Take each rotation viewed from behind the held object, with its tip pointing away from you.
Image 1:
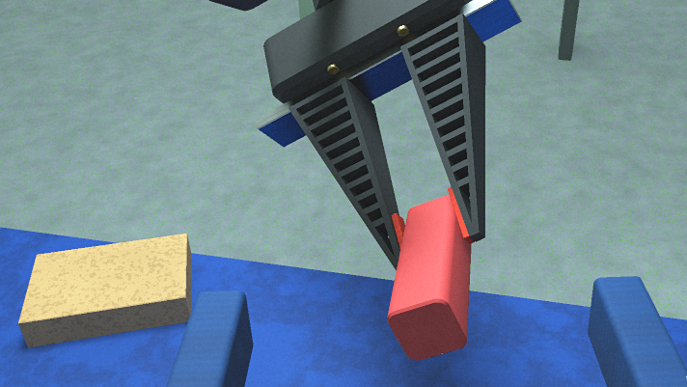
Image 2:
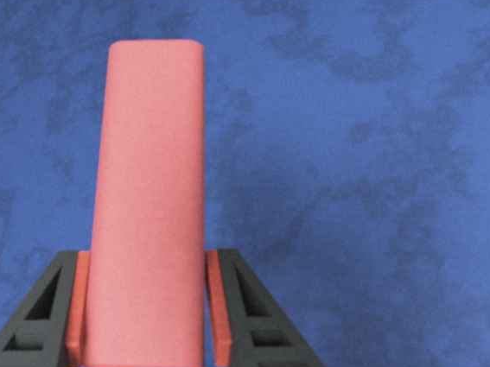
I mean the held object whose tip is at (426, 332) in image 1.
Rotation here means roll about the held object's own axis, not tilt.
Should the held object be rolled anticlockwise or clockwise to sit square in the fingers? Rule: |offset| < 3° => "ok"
clockwise
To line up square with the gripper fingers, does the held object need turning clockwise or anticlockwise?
clockwise
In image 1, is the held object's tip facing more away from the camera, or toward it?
toward
